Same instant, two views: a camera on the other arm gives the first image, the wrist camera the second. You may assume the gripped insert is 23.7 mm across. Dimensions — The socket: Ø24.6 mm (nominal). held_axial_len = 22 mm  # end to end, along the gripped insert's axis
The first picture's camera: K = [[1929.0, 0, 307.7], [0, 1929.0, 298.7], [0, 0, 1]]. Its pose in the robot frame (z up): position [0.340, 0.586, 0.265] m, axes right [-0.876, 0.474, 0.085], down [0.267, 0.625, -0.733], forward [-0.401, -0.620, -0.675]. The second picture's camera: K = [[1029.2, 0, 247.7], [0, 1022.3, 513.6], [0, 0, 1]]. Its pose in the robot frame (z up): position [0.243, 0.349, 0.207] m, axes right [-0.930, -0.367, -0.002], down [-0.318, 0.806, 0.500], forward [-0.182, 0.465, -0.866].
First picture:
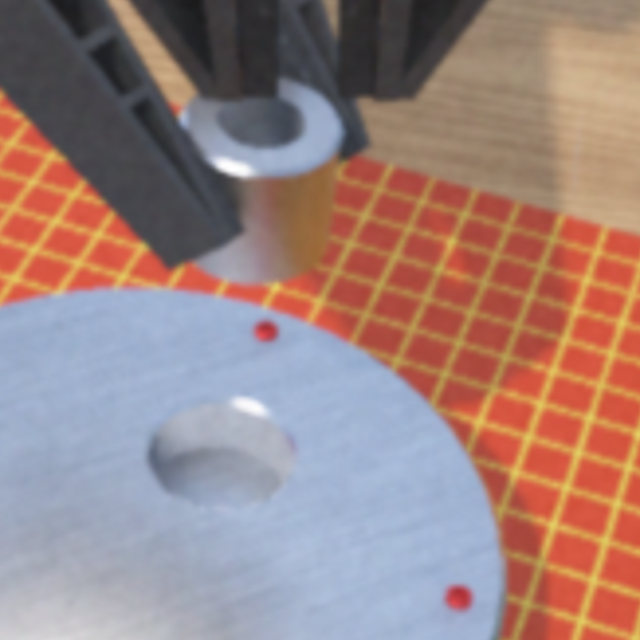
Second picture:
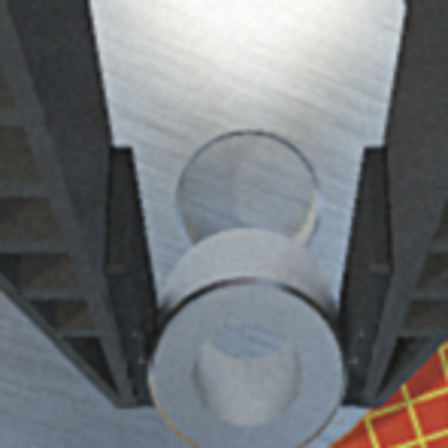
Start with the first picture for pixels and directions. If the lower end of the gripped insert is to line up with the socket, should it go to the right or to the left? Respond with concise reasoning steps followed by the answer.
Leading end at [252, 232], socket at [221, 452]
Gap along the axis ≈ 51.3 mm
Pushed straight in, it lands at [232, 459]
Its miss has a component of 11.6 px to the right
Scale that way ≈ 5.83 px/mm
Offset = 11.6 / 5.83 = 2.0 mm
So: Left

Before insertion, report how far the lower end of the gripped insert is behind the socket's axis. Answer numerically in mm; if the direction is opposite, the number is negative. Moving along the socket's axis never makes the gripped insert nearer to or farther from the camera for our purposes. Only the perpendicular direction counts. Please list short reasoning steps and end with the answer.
The first picture: leading end at [252, 232], socket at [221, 452]
The second picture: leading end at [248, 315], socket at [248, 207]
Let g be the gap along the axis, d the offset away from the first picture's camera, and s the offset to the right in the first picture
s ≈ 2.0 mm
In the first picture it looks 33.8 mm out along the axis: 0.68 g + 0.73 d = 33.8
In the second picture it looks 14.2 mm out along the axis: 0.23 g - 0.61 d + 0.76 s = 14.2
Solving: g = 51.3 mm, d = -1.5 mm
So: -1.5

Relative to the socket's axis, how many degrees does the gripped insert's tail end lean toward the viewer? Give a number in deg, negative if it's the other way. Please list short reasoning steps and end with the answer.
Leading end at [252, 232]
20 mm back along its center line: [261, 129]
If it were straight, that would be at [260, 129]
The difference has a component of 0.5 px toward the viewer
At about 4.18 px/mm, that's 0.5 / 4.18 = 0.1 mm
Its tail end leans asin(0.1 / 20) = 0° that way
So: 0
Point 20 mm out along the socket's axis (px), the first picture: [228, 369]
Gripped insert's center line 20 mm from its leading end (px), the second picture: [247, 371]
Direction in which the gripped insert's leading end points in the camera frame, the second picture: [0.00, -0.51, 0.86]
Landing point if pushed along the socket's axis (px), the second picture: [248, 221]
